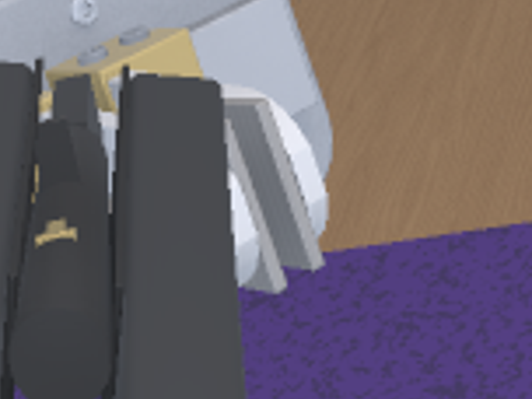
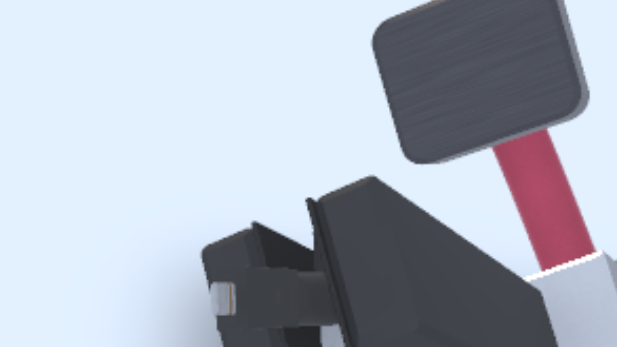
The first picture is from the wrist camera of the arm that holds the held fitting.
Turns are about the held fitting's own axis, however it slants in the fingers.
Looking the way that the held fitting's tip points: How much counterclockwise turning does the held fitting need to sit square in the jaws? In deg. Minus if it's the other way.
-16.9
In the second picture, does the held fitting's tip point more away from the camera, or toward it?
Toward
